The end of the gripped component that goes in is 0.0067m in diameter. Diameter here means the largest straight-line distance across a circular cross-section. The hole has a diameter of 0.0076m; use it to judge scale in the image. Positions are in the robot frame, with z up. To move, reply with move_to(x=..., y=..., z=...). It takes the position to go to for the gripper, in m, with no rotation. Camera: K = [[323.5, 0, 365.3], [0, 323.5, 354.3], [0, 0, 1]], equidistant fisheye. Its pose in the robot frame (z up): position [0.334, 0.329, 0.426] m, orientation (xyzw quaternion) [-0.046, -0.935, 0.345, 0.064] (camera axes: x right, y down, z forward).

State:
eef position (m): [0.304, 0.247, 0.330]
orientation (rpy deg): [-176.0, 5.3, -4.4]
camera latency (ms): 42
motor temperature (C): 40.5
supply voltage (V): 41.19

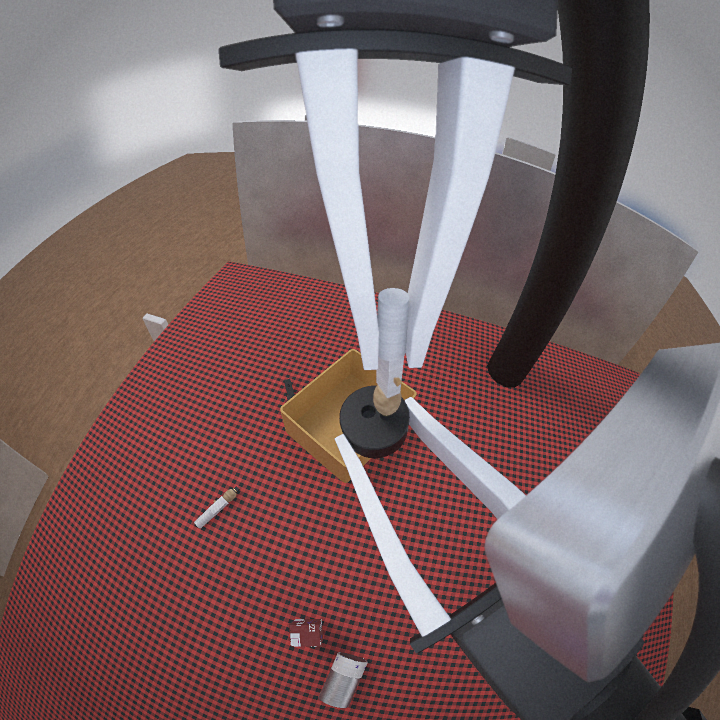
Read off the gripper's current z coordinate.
0.330
